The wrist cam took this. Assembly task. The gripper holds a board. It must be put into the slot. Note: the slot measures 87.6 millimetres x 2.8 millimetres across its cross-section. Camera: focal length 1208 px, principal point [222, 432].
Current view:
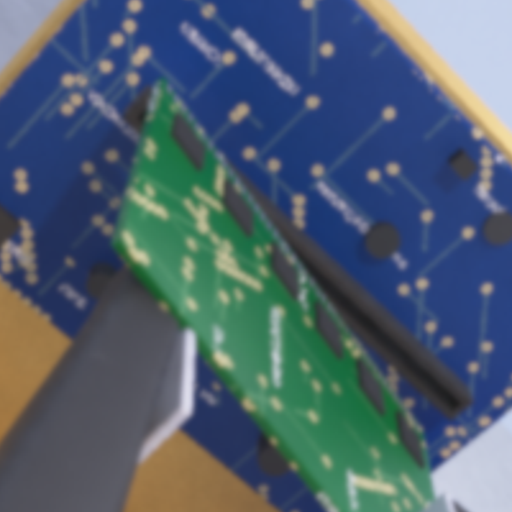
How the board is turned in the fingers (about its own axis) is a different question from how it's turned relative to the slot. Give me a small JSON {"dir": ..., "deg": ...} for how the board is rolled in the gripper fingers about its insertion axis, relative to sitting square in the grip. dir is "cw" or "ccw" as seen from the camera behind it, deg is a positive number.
{"dir": "cw", "deg": 12}
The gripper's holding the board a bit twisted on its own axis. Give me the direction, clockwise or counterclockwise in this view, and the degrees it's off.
Clockwise, 12°
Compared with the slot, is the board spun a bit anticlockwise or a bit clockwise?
clockwise
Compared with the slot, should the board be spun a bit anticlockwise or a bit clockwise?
anticlockwise
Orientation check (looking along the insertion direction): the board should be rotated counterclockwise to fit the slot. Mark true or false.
True
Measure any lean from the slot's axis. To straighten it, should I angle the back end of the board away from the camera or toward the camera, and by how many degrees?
Toward the camera, 2 degrees
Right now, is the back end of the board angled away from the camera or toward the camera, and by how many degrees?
Away from the camera, 2 degrees
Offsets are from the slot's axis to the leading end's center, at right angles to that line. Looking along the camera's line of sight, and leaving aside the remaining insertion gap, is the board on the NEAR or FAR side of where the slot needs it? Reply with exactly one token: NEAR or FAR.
NEAR
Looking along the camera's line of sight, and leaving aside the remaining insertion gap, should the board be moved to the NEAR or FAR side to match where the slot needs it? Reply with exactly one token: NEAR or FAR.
FAR
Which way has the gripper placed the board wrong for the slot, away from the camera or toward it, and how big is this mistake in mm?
Toward the camera, 4 mm.
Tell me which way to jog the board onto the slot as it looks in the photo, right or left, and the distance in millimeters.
Right, 2 millimeters
